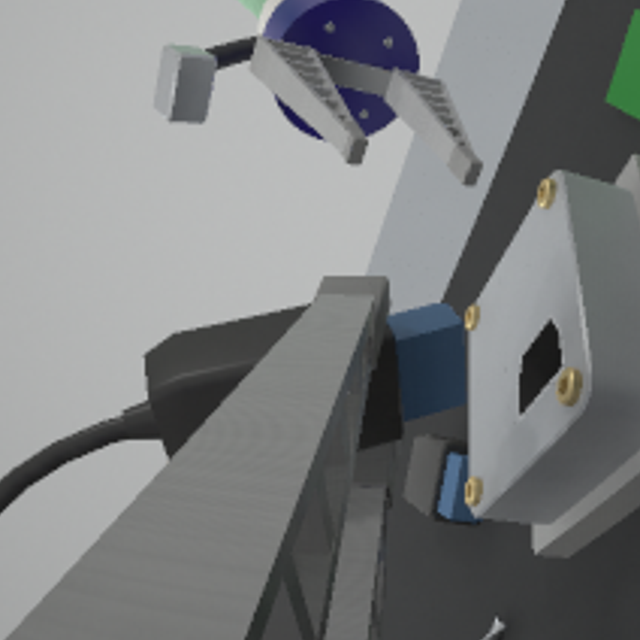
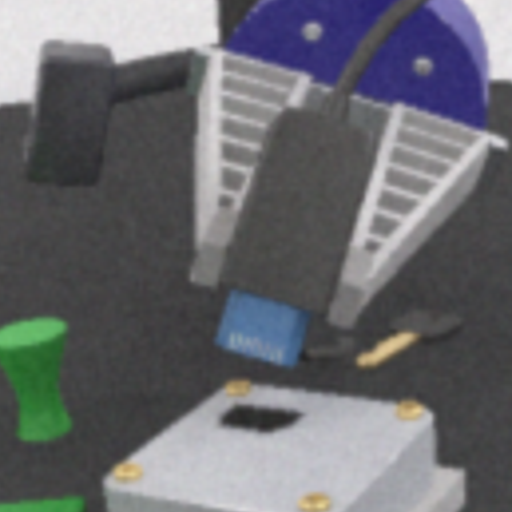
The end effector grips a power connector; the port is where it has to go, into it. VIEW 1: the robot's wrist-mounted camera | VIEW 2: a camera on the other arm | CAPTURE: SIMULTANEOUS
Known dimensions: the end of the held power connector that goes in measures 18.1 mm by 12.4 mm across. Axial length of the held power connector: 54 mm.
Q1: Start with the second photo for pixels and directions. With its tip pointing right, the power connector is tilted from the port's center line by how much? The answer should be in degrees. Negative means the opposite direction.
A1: -22
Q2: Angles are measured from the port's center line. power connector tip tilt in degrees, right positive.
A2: -22
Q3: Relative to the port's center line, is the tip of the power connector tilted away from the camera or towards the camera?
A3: towards
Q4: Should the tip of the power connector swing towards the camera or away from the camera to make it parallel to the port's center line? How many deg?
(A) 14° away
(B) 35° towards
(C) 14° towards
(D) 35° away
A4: A
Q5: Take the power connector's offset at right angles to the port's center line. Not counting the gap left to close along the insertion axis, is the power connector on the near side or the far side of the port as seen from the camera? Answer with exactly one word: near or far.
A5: near
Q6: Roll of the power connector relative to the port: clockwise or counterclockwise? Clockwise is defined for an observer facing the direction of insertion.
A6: counterclockwise
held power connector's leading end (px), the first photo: [452, 346]
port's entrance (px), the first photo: [538, 364]
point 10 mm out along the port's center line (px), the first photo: [489, 355]
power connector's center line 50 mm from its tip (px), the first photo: [183, 413]
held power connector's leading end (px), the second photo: [255, 354]
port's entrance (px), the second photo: [257, 418]
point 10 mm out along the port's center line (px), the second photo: [253, 378]
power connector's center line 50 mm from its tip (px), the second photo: [324, 139]
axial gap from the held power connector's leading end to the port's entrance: 1.65 cm
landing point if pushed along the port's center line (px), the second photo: [261, 422]
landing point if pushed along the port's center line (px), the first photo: [533, 363]
